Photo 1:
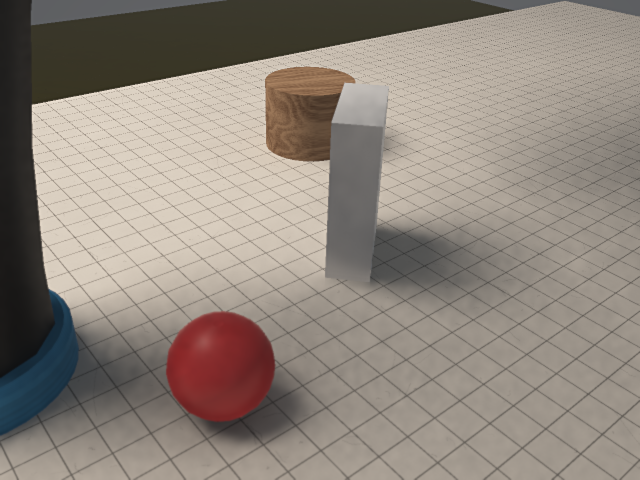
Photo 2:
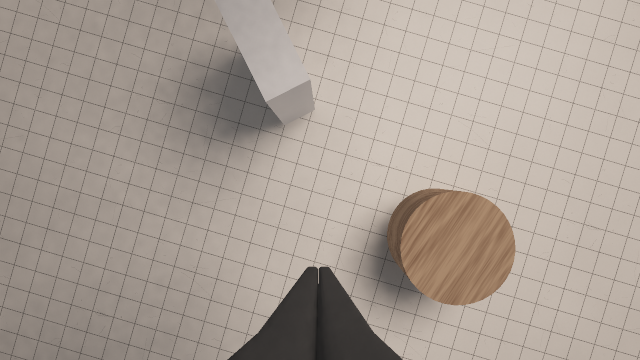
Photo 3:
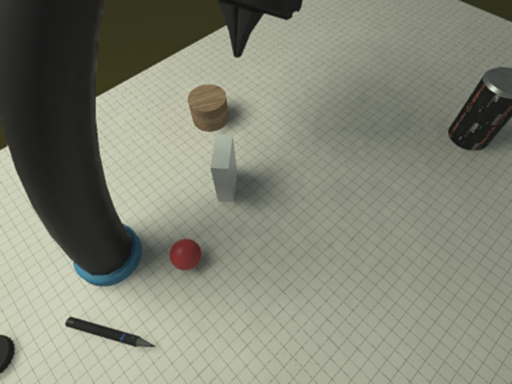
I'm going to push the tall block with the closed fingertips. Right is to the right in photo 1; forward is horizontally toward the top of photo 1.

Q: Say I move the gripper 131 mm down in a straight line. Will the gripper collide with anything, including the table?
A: No
